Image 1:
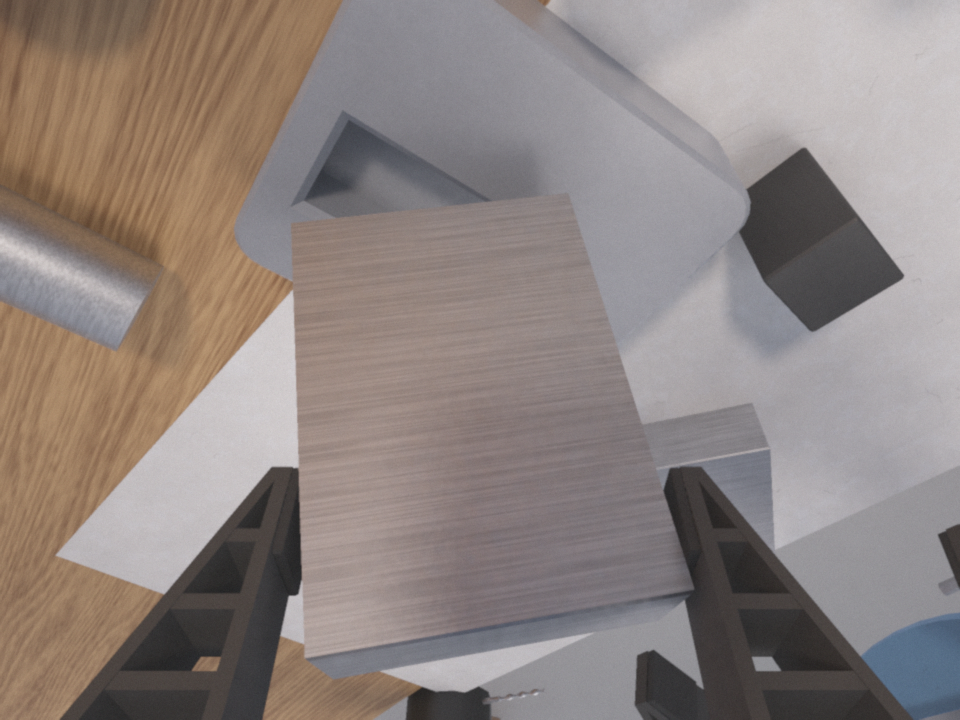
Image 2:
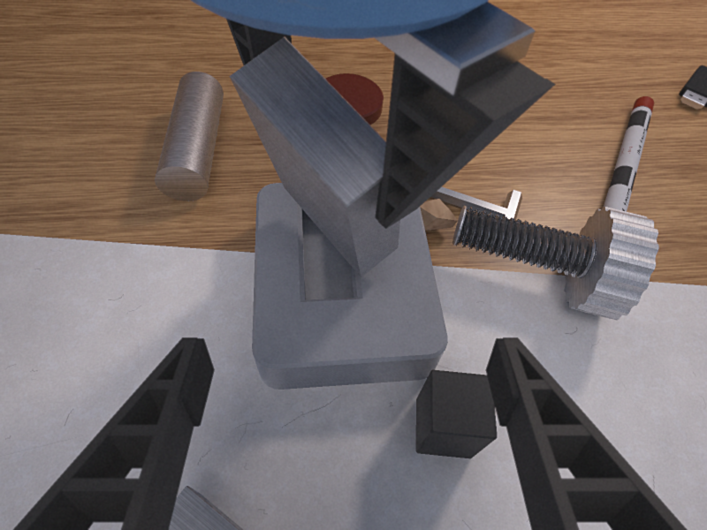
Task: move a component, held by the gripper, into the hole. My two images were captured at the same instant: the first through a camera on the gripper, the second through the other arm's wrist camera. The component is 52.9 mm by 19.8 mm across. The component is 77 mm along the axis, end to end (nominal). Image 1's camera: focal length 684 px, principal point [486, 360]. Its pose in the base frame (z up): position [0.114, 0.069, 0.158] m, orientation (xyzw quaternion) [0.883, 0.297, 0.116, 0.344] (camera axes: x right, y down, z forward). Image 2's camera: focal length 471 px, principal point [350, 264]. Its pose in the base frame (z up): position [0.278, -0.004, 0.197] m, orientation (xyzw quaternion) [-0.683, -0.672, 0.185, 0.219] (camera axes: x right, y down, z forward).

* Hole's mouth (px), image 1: [436, 230]
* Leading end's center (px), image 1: [434, 240]
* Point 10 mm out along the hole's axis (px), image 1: [434, 255]
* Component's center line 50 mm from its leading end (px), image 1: [473, 469]
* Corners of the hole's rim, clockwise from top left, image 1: [347, 123], [564, 254], [509, 316], [301, 205]
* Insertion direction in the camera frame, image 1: [0.00, -0.68, 0.74]
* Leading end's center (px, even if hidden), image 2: [339, 217]
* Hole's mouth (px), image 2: [327, 242]
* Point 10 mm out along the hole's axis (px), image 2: [327, 228]
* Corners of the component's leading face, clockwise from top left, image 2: [286, 188], [319, 162], [396, 247], [361, 276]
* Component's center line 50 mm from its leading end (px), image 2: [325, 162]
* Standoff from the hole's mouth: 14 mm
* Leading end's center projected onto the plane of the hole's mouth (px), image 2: [339, 236]
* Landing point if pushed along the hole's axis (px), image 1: [438, 206]

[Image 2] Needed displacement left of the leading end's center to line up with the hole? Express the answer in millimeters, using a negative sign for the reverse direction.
5

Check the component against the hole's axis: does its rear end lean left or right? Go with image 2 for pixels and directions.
Left

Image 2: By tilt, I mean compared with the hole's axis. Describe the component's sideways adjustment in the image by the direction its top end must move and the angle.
Right, 6°

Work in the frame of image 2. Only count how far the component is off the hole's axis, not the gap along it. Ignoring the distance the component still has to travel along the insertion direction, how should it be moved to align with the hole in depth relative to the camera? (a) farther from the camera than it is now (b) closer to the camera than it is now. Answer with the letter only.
b

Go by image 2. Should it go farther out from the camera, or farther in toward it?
Farther in toward the camera, 3 mm.

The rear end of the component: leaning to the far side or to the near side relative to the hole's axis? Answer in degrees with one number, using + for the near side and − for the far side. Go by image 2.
18

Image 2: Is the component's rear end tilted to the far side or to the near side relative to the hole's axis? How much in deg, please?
Near side, 18°

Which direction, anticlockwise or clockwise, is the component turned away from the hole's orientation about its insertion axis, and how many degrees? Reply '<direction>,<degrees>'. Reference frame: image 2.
anticlockwise,34

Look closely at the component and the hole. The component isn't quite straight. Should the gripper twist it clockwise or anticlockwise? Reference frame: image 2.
clockwise
